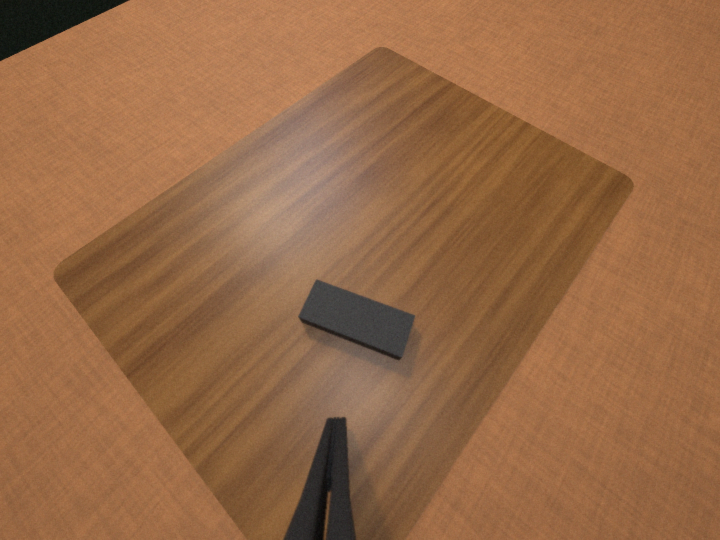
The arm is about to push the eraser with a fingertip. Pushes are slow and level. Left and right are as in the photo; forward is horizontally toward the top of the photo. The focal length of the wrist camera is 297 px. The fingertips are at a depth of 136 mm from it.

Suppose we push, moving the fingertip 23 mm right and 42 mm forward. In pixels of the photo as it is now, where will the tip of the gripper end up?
[384, 331]

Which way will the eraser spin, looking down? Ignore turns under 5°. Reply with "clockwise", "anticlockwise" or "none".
anticlockwise
